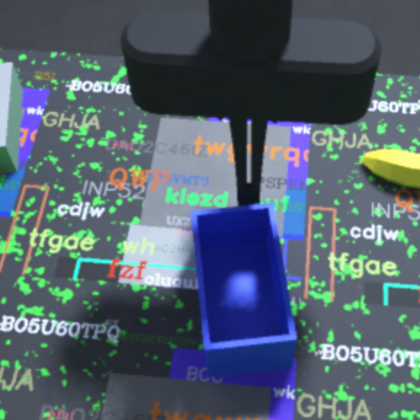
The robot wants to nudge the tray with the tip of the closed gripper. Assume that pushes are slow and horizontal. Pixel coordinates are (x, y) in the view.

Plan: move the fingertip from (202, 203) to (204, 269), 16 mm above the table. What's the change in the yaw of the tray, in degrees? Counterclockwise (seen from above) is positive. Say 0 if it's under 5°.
11
